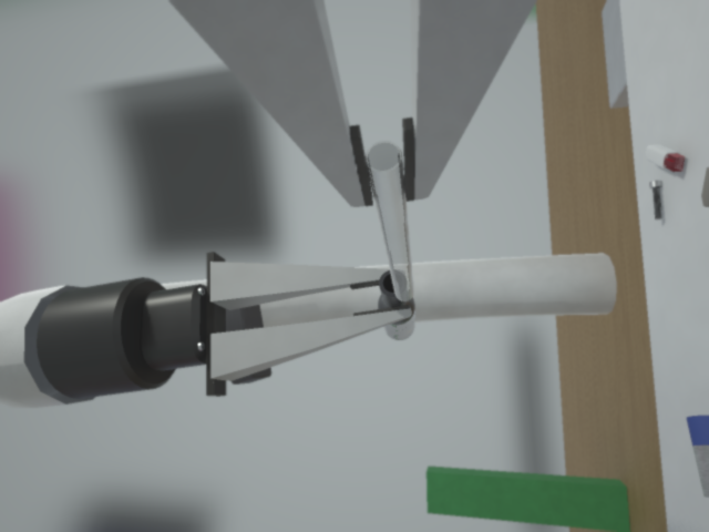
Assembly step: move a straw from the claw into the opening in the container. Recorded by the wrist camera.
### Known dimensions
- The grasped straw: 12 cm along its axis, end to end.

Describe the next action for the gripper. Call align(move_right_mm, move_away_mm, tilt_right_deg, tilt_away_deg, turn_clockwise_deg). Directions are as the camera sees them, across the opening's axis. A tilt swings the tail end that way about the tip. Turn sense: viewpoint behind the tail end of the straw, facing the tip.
align(-5.7, 8.9, 1, -3, 0)
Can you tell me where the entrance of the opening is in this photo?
(392,282)
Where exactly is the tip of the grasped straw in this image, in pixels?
(404,292)
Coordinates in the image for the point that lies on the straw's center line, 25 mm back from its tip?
(402,275)
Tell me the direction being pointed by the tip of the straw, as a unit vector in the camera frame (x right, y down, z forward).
[0.15, 0.35, 0.92]
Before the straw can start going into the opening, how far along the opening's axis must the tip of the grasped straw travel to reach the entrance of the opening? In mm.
12 mm
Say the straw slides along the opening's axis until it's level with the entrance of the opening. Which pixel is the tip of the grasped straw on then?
(405,297)
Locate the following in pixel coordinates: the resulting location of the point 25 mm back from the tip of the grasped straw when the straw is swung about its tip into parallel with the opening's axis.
(403,278)
